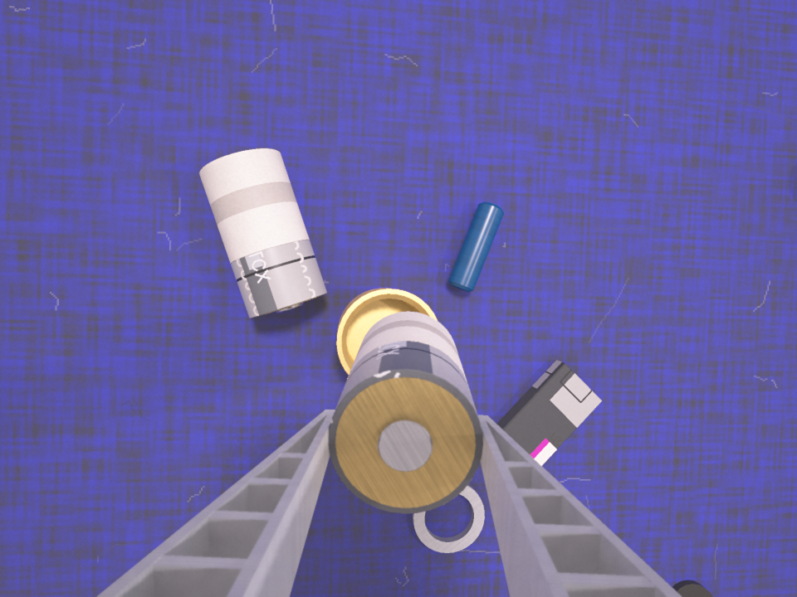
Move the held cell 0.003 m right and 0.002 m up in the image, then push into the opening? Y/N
No. That move goes the wrong way. Swing the held cell's tail end 8.3 deg right and 8.0 deg up in the image, pivoting on its tip. Move the held cell 0.003 m left and 0.002 m up in the image. Then push it straight in.
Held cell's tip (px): (407, 359)
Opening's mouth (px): (389, 341)
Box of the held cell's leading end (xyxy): [359, 311, 456, 405]
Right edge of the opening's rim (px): (431, 340)
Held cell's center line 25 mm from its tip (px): (407, 385)
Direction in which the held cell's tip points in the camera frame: [0.03, -0.17, 0.98]
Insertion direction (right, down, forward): [-0.12, -0.03, 0.99]
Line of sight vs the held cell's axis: 17.1 deg
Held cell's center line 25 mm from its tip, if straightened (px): (419, 373)
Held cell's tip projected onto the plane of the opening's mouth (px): (397, 347)
